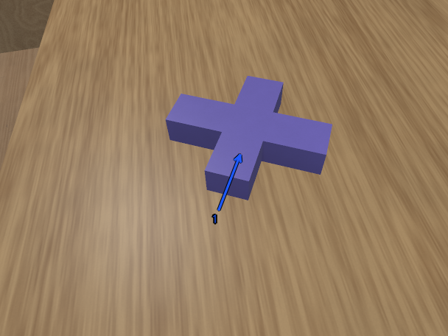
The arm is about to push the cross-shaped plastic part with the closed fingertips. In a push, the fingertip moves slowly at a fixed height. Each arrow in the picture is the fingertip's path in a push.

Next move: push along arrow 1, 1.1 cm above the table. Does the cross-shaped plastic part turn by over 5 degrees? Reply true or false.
false
